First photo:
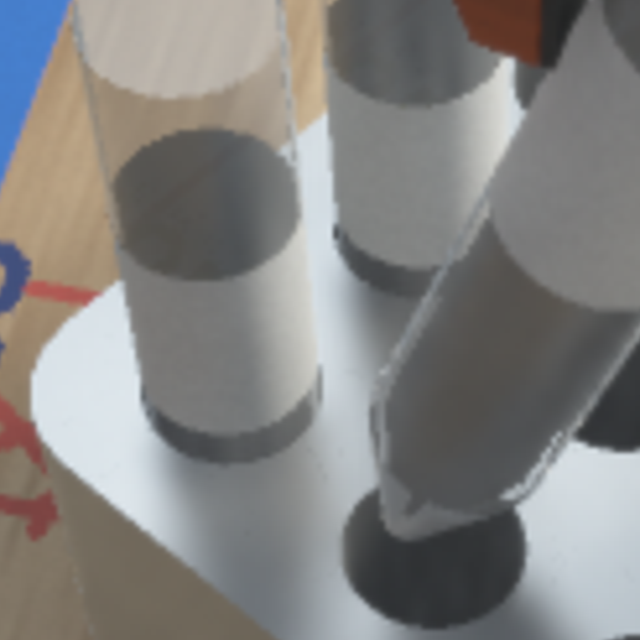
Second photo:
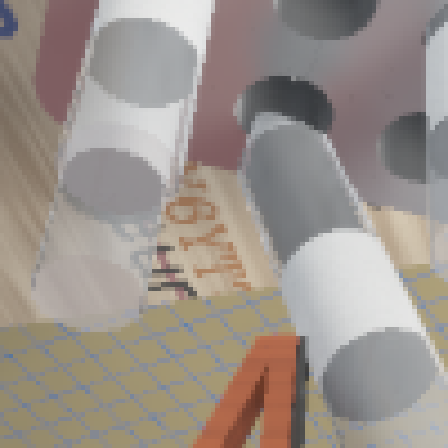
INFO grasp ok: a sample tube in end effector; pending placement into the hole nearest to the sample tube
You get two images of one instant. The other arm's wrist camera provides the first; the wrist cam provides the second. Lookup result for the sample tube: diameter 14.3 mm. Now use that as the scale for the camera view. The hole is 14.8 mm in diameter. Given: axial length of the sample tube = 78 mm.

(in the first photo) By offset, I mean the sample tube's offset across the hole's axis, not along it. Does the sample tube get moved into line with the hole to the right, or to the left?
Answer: right

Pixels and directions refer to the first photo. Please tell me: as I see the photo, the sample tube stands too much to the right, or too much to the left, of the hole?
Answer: Too much to the left

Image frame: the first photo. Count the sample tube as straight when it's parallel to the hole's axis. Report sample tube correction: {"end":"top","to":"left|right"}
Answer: {"end":"top","to":"left"}

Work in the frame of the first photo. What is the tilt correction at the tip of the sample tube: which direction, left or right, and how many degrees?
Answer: Right, 19.9°

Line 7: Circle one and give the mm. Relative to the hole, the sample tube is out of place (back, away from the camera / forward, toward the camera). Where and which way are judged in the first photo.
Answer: Back, away from the camera, 1.3 mm

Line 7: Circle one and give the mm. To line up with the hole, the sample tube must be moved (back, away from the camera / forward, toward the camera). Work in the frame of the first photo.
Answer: Forward, toward the camera, 1.3 mm

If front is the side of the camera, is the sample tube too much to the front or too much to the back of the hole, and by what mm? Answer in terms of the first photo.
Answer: Too much to the back, 1.3 mm.
